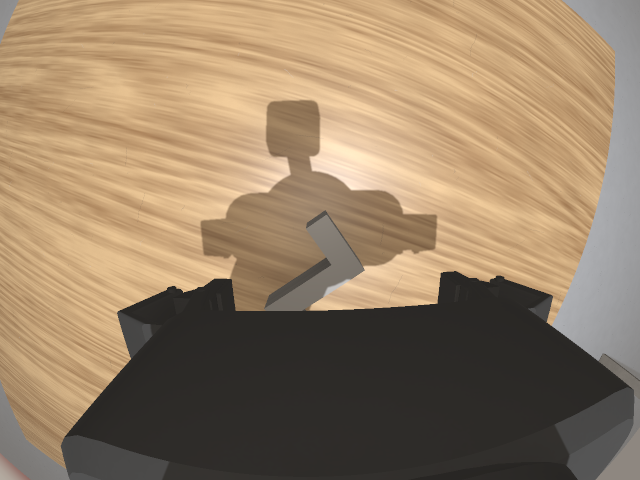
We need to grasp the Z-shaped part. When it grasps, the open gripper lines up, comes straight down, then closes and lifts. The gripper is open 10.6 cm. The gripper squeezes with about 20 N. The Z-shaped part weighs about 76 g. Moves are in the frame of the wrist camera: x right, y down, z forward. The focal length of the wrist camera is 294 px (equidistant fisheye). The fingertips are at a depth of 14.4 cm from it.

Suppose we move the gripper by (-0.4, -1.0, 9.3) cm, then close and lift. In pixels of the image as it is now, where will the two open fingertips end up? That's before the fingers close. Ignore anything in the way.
(262, 265) and (391, 262)

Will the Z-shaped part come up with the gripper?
Yes
